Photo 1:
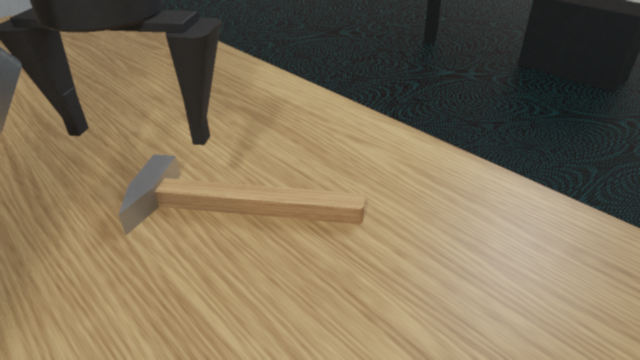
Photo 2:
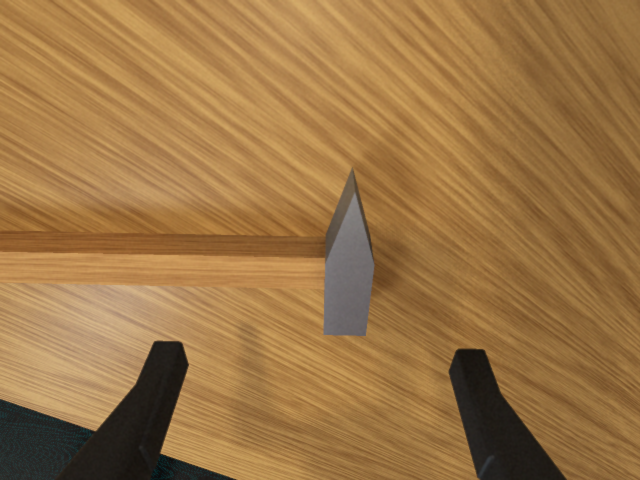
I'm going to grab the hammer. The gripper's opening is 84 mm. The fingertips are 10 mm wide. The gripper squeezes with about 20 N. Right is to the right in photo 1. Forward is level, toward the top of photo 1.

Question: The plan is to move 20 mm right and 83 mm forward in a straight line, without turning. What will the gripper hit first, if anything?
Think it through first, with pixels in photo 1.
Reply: Path of the gripper's tip: [139, 136] to [193, 85]
Height above the table: 67 mm to 67 mm
Nothing is in the way.
Answer: Nothing
